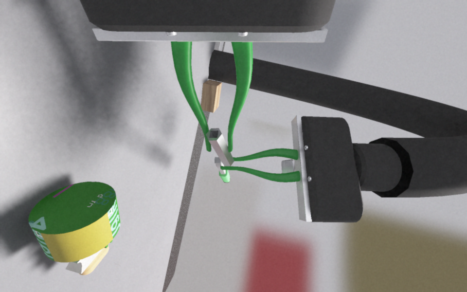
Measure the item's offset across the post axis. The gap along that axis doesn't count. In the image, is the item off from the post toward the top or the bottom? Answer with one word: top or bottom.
bottom

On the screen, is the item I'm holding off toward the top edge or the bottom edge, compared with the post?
bottom

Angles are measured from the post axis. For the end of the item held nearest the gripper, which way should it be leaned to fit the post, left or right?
right

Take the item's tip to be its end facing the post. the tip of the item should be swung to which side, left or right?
left

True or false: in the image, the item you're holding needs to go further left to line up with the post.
True

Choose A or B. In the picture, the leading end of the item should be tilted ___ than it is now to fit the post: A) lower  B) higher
B

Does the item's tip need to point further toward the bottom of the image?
No
